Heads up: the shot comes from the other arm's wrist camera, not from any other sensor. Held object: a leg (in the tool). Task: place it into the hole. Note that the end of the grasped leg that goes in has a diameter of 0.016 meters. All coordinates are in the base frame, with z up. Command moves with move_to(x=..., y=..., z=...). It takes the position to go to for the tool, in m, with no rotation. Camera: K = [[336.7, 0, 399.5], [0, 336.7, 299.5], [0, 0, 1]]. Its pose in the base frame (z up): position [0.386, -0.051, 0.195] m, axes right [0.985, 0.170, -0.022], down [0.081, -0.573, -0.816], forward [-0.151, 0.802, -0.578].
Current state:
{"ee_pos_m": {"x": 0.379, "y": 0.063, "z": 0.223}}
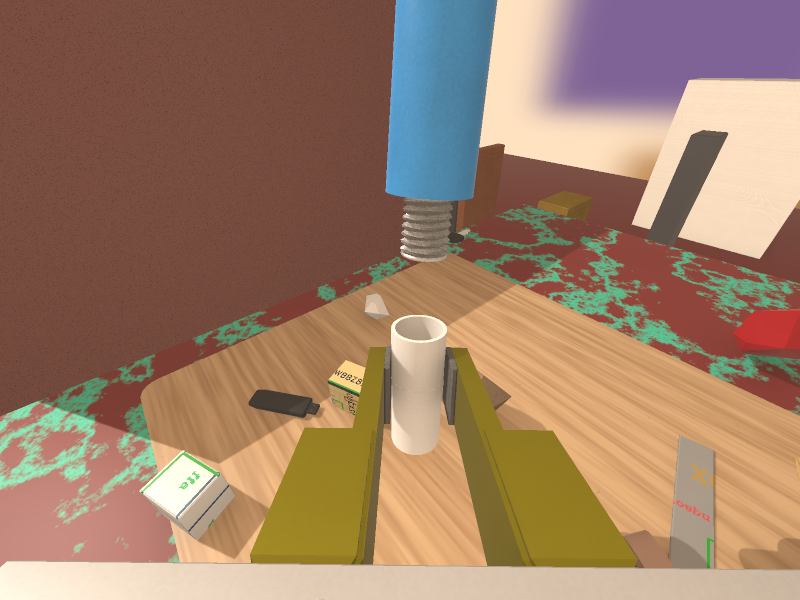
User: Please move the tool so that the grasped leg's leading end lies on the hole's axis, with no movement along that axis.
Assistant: move_to(x=0.379, y=0.061, z=0.223)
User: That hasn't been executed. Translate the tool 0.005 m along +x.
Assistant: move_to(x=0.384, y=0.063, z=0.223)
